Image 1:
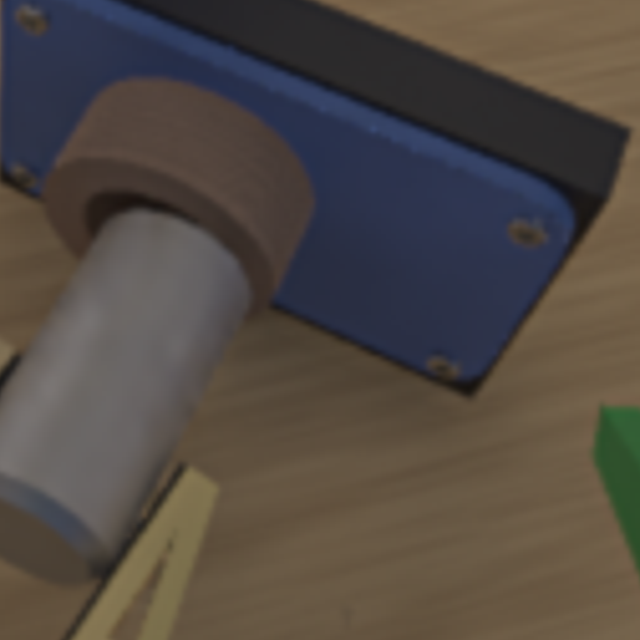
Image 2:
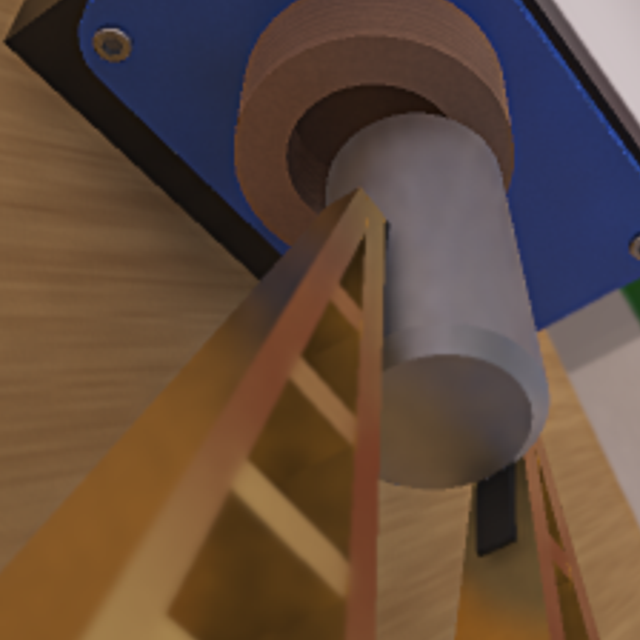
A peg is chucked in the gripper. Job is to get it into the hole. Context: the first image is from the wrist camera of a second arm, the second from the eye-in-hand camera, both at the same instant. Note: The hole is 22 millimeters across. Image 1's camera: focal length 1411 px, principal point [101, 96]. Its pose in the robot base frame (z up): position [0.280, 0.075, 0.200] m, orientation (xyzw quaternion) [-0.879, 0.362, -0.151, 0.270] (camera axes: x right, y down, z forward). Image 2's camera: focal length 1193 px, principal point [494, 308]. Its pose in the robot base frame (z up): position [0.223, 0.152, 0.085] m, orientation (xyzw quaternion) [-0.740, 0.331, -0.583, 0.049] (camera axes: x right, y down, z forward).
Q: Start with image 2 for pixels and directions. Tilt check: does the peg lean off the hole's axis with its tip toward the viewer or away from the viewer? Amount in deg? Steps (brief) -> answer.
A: If it were straight, the peg would be seen about 35° from end-on
It's seen about 32° from end-on
Its back end leans 35 - 32 = 3° toward the viewer, so its tip points away from the viewer
Answer: away, 3°
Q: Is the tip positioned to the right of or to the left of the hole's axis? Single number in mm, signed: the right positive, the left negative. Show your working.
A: Tip at [414, 183], hole at [375, 161]
Gap along the axis ≈ 1.9 mm
Pushed straight in, it lands at [413, 174]
Its miss has a component of 37.8 px to the right
Scale that way ≈ 8.02 px/mm
Offset = 37.8 / 8.02 = 4.7 mm
Answer: +4.7
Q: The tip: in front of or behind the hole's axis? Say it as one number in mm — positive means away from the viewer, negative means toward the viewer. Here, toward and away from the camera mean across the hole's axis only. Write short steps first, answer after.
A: Image 2: tip at [414, 183], hole at [375, 161]
Image 1: tip at [180, 258], hole at [155, 243]
Let g be the gap along the axis, d the offset away from image 2's camera, and s the offset to the right in image 2
s ≈ 4.7 mm
In image 2 it looks 2.6 mm out along the axis: 0.55 g + 0.83 d - 0.02 s = 2.6
In image 1 it looks 0.0 mm out along the axis: 0.87 g + 0.22 d - 0.44 s = 0.0
Solving: g = 1.9 mm, d = 2.0 mm
Answer: +2.0
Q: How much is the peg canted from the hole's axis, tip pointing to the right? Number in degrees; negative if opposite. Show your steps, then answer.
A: Tip at [414, 183]
30 mm back along its center line: [430, 334]
If it were straight, that would be at [420, 345]
The difference has a component of 10.1 px to the right
At about 9.52 px/mm, that's 10.1 / 9.52 = 1.1 mm
Its back end leans asin(1.1 / 30) = 2° that way, so its tip points to the left
Answer: -2
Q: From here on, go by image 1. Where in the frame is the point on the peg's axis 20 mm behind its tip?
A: [113, 376]
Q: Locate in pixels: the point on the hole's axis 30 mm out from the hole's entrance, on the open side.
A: [54, 429]
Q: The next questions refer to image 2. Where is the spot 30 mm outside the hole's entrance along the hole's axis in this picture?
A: [375, 320]
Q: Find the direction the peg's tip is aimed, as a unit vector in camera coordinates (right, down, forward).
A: [-0.11, -0.61, 0.78]
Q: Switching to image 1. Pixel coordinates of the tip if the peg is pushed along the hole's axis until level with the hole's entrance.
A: [186, 247]
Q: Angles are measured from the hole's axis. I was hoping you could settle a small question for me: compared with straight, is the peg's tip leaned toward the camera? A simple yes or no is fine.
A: No
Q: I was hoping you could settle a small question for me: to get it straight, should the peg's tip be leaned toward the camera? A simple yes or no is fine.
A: Yes
